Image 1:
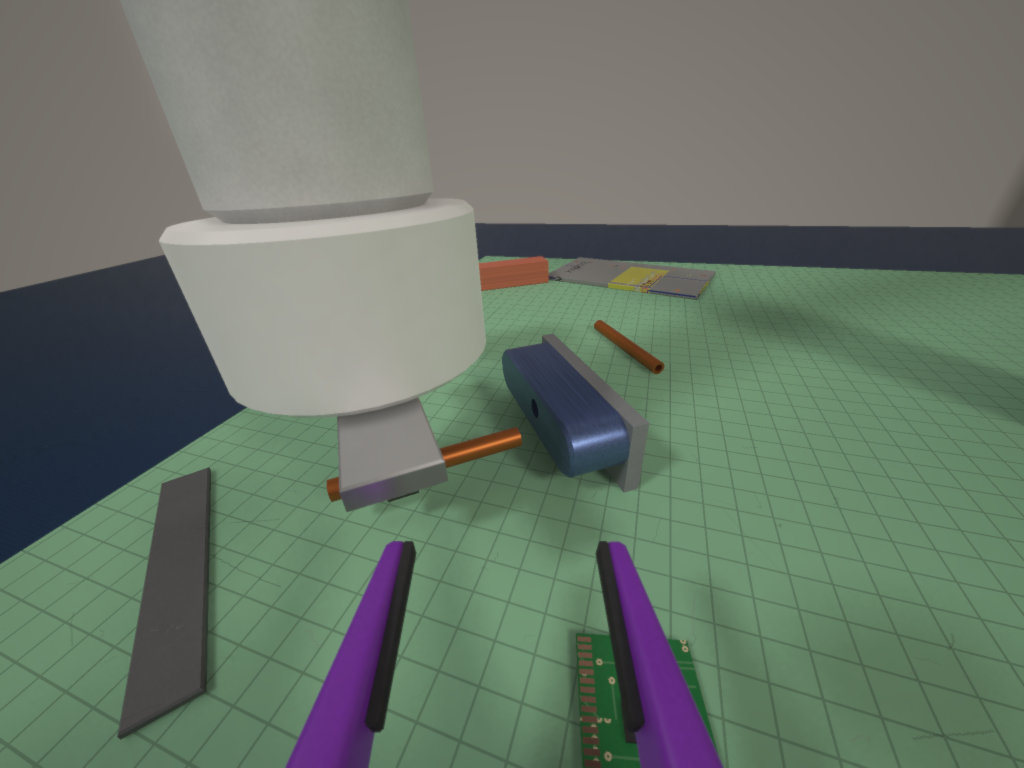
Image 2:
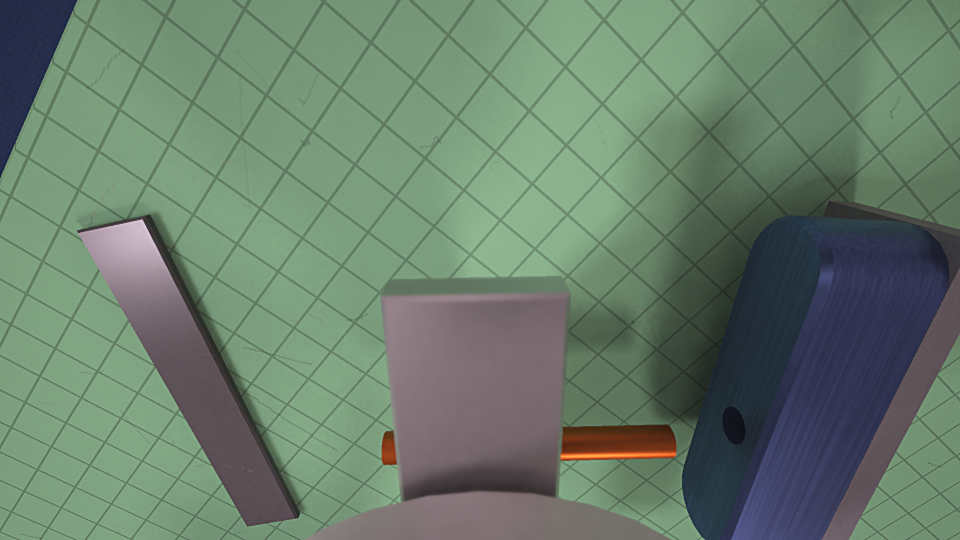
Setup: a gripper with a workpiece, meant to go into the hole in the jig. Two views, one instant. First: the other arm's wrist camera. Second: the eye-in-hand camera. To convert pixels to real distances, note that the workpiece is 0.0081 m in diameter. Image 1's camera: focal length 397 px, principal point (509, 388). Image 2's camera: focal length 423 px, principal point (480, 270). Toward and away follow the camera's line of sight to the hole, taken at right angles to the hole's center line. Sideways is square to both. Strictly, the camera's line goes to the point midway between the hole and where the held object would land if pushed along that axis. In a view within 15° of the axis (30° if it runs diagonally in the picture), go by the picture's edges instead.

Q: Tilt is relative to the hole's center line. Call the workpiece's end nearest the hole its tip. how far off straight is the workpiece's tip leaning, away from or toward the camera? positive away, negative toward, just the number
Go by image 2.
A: -3°
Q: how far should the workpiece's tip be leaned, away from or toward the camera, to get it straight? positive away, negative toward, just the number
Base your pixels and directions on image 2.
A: +3°
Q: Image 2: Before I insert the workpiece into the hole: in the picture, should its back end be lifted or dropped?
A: Lifted
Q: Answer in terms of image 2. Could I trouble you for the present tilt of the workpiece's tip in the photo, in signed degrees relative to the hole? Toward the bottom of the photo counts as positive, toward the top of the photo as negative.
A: -3°
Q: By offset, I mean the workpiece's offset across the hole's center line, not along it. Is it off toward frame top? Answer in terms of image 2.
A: No
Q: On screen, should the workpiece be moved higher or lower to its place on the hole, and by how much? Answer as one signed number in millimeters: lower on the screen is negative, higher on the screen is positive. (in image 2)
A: +4 mm
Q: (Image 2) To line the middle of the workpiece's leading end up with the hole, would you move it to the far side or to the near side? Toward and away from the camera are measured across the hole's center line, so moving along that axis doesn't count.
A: Near side
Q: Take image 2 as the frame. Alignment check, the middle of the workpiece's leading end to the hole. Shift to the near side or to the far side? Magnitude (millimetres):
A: Near side, 10 mm
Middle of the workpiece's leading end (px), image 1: (518, 436)
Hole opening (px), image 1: (534, 408)
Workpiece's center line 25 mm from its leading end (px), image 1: (459, 453)
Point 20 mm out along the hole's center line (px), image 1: (490, 418)
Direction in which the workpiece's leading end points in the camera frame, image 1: [0.93, -0.23, 0.30]
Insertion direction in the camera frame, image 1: [0.95, -0.19, 0.24]
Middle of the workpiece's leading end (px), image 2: (669, 441)
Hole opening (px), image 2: (733, 425)
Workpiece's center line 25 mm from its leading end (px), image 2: (572, 443)
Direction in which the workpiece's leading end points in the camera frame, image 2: [1.00, -0.02, 0.01]
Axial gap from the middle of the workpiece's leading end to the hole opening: 11 mm
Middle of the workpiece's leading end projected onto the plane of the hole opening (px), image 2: (711, 442)
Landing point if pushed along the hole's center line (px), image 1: (543, 430)
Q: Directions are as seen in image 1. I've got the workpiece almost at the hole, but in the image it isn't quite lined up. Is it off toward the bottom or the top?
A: bottom
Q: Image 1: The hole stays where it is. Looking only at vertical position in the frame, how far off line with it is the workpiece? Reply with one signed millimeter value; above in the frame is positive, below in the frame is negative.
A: -10 mm
